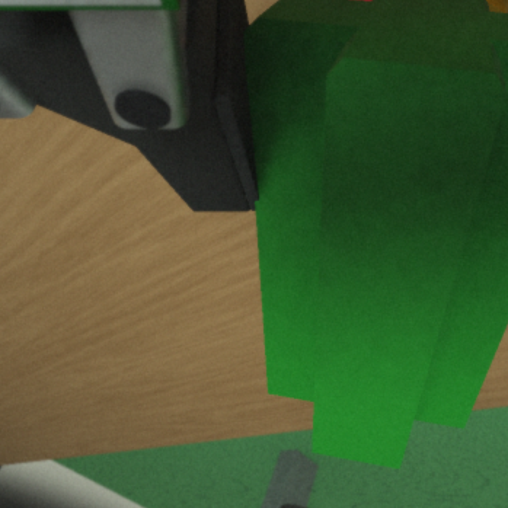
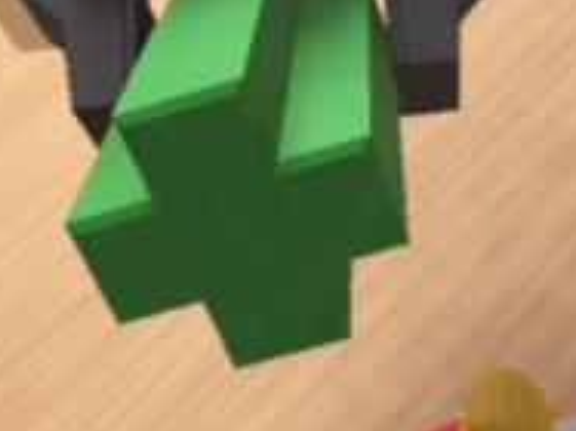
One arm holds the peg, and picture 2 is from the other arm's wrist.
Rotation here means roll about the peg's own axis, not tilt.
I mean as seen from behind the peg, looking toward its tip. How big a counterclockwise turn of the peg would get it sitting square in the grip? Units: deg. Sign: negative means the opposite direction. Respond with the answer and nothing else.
11

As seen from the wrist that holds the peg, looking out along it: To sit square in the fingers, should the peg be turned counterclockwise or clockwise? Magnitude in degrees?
11° counterclockwise

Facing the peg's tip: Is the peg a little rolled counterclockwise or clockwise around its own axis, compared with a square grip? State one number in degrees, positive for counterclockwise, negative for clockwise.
11
